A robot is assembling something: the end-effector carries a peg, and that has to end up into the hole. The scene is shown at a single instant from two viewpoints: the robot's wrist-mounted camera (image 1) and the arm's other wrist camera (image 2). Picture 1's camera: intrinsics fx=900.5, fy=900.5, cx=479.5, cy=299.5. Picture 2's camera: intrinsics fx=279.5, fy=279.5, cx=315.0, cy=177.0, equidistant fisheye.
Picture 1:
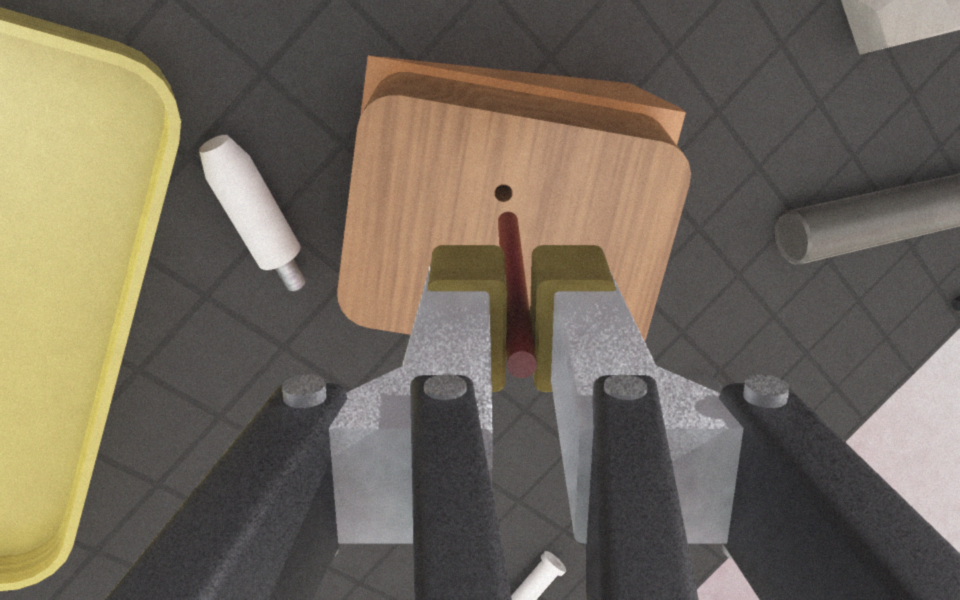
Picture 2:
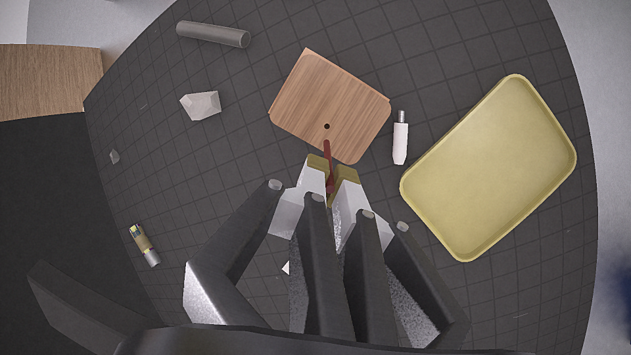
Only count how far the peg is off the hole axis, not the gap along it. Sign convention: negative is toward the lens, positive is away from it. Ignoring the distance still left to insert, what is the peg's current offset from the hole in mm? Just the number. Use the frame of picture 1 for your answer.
-4

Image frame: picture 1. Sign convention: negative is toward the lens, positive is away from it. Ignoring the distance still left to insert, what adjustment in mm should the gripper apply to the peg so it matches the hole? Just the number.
4

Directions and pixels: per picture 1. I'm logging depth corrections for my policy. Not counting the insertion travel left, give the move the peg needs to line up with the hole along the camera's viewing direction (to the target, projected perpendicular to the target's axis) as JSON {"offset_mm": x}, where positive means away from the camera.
{"offset_mm": 4}

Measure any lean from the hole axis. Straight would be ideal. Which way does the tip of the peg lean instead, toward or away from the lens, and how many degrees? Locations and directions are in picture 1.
Away from the lens, 2°

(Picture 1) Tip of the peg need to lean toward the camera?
Yes
